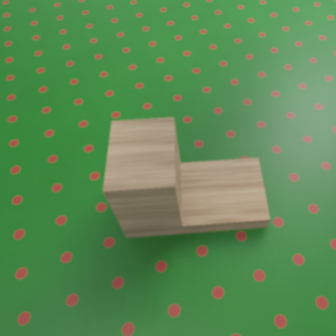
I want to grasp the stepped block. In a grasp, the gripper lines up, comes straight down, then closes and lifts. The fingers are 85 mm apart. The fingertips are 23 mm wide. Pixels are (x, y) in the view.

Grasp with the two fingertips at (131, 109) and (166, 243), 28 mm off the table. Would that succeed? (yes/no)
yes
